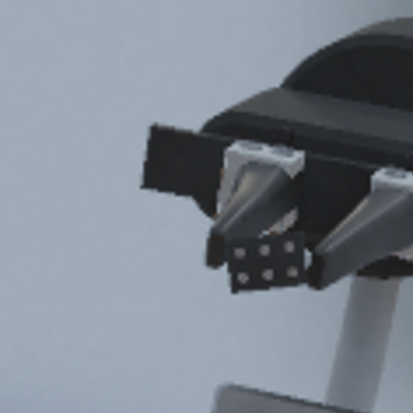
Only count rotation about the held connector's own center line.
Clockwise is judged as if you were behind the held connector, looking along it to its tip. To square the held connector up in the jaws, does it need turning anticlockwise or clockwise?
anticlockwise

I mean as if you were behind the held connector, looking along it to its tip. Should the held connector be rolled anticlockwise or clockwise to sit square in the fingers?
anticlockwise

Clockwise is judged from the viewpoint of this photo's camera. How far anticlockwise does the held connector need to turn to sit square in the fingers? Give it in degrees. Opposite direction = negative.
-18

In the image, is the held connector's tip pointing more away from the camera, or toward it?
toward
